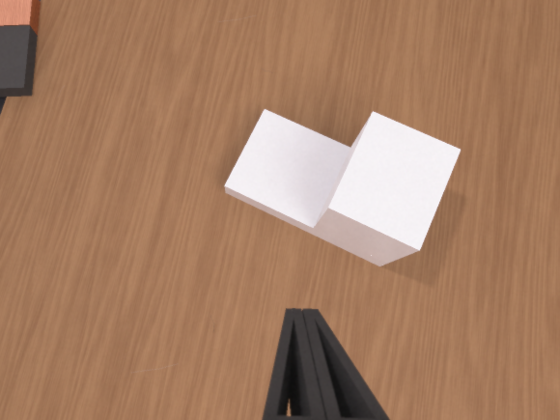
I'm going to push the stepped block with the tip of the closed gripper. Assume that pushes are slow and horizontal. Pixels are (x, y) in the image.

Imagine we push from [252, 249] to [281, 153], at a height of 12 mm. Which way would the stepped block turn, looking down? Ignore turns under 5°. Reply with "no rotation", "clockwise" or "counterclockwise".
clockwise
